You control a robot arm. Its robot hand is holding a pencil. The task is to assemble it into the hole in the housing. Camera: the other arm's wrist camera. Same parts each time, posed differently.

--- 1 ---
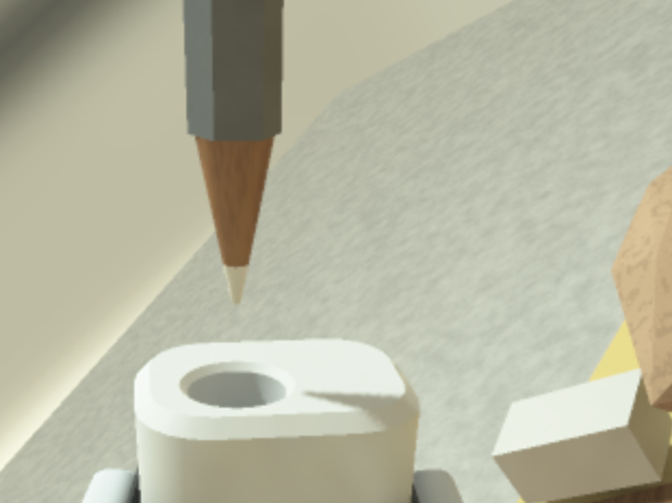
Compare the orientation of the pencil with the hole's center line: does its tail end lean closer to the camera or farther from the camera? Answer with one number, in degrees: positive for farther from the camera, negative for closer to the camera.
0

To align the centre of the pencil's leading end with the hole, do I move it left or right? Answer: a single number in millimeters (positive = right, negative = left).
0.0

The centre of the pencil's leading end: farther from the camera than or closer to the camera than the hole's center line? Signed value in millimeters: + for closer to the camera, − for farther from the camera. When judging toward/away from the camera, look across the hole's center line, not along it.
0.0
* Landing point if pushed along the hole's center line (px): (237,383)
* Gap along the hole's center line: 9.6 mm

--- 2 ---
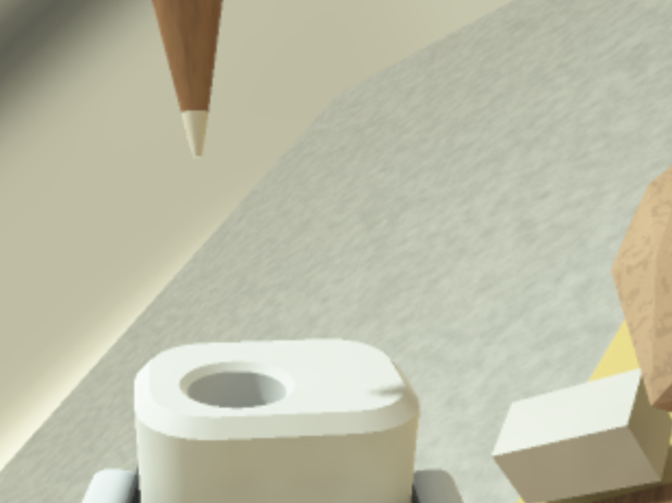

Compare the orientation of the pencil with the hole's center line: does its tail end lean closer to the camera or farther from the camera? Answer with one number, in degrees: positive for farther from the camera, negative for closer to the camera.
22

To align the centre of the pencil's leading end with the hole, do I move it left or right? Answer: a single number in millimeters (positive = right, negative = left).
3.8

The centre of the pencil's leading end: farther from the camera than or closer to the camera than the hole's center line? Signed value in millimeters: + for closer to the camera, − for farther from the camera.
-4.1
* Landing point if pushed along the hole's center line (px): (203,369)
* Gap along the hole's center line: 24.1 mm

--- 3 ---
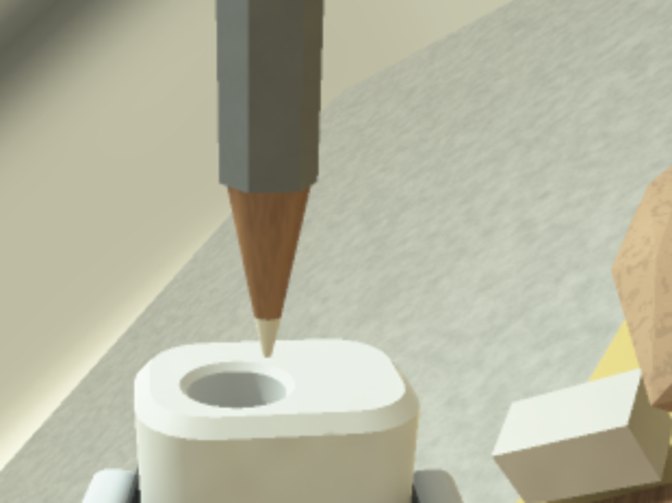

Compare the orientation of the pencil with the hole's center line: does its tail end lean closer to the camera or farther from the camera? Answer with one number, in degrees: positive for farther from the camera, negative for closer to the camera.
0

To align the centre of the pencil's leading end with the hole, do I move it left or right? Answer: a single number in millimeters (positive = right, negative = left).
-3.3

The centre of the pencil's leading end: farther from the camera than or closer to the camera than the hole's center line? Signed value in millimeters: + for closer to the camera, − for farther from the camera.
7.6
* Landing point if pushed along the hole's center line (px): (266,412)
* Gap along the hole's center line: 6.5 mm

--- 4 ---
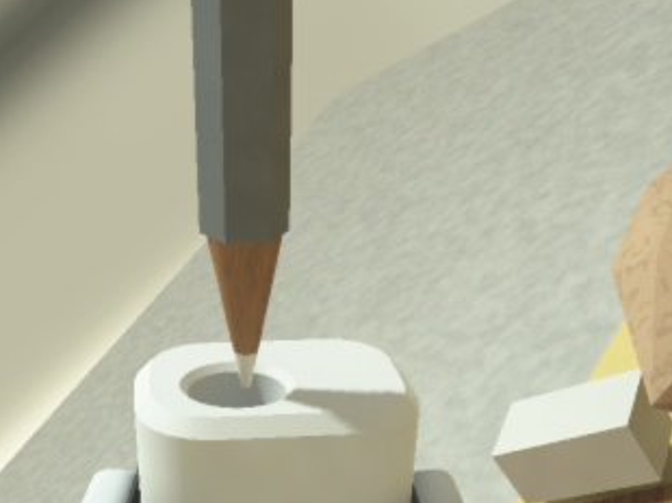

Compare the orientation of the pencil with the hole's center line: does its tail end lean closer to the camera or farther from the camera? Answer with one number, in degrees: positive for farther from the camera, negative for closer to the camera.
-1

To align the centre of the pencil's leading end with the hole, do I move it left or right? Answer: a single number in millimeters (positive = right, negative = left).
-1.0

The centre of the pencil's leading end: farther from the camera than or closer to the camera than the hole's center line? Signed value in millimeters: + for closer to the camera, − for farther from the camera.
1.1
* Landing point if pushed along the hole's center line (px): (246,387)
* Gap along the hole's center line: 0.2 mm

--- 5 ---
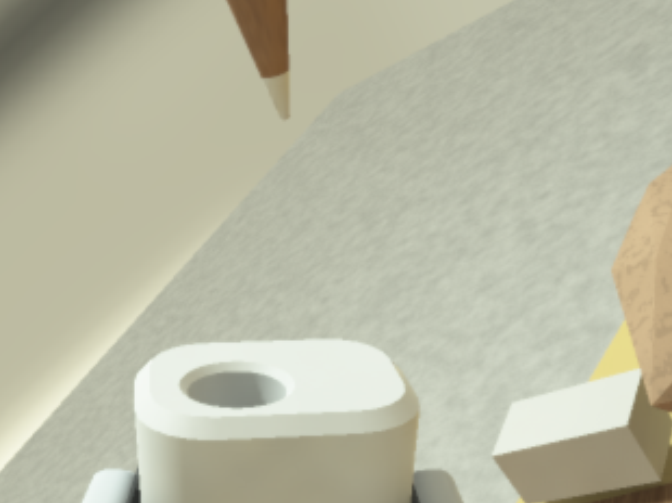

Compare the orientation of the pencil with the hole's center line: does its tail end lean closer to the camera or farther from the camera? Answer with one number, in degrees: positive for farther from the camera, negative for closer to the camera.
-8

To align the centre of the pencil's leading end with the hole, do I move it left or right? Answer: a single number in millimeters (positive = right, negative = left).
-5.1

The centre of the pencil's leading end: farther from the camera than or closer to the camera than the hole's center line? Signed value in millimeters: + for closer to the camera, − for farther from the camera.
0.3
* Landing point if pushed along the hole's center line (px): (280,384)
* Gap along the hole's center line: 28.7 mm

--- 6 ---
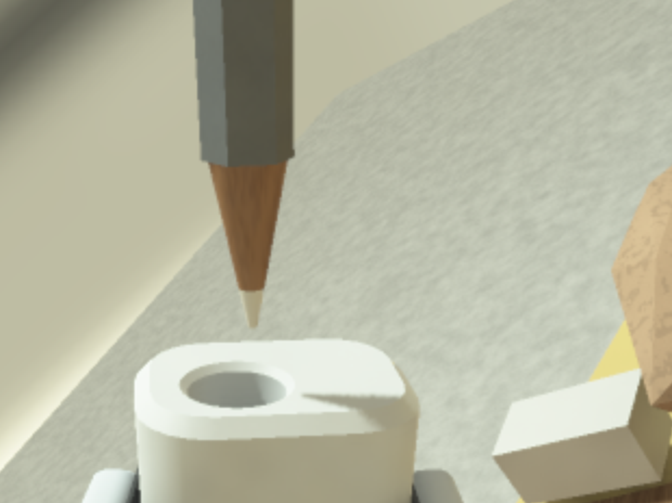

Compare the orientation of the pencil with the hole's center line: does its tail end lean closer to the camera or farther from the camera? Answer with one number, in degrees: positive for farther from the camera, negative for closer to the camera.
2

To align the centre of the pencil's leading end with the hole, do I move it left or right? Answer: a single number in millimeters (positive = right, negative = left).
-1.8

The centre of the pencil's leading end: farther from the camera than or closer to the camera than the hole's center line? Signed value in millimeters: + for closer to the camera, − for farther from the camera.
1.3
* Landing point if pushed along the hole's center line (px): (252,388)
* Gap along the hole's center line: 7.3 mm

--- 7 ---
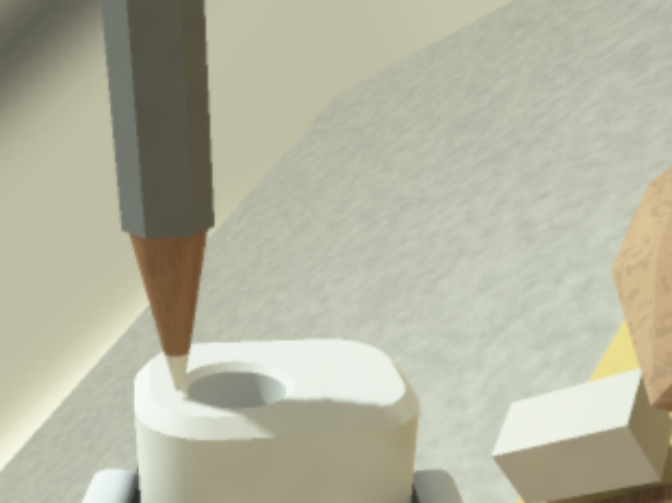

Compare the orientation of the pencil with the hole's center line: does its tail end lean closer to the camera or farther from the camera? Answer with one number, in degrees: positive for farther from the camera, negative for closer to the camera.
3

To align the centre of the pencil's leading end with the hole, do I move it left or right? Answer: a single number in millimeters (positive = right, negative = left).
6.5

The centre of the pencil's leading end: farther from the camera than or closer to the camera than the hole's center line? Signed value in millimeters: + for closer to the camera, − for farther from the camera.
3.6
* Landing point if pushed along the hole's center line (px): (179,397)
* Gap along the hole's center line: 0.9 mm

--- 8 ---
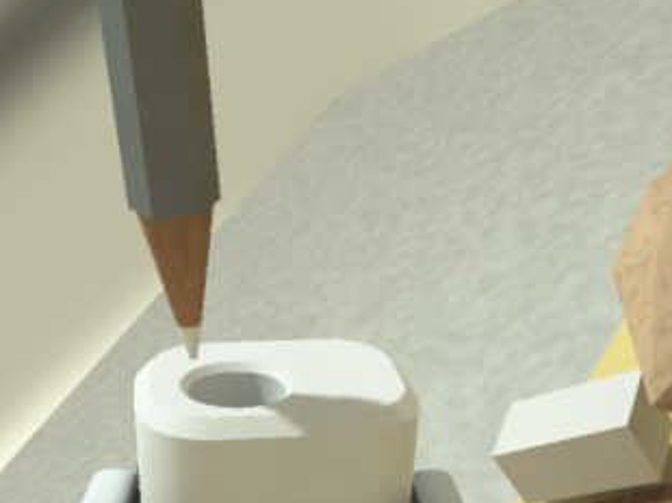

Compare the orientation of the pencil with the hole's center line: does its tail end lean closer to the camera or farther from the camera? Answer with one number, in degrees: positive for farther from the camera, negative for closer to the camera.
-5

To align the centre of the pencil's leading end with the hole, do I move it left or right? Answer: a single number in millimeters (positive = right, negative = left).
4.9

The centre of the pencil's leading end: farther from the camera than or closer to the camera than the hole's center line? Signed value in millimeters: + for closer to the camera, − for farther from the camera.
0.1
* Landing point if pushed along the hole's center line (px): (194,384)
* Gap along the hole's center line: 3.2 mm
